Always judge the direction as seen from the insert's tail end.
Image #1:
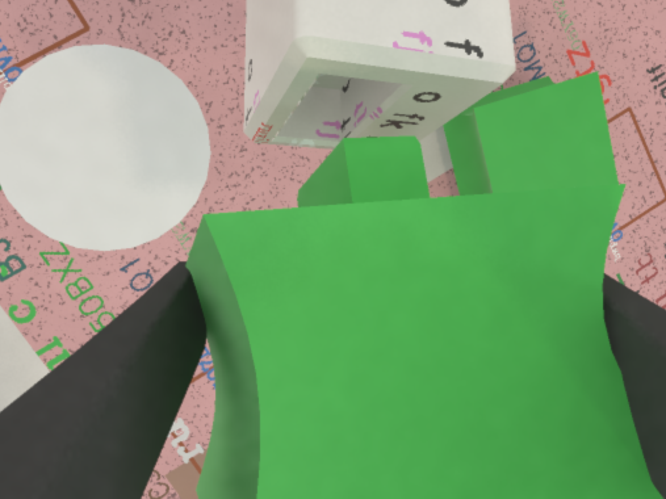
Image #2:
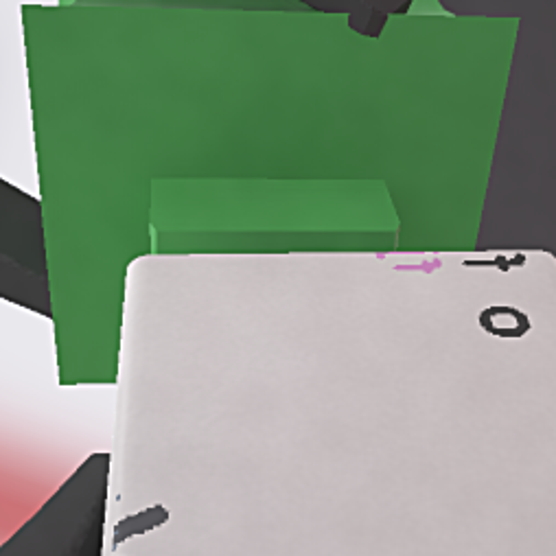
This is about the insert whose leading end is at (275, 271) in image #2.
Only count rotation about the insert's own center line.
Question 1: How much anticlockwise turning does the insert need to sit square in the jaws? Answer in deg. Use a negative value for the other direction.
17
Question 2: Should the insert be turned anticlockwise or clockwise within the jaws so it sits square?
anticlockwise
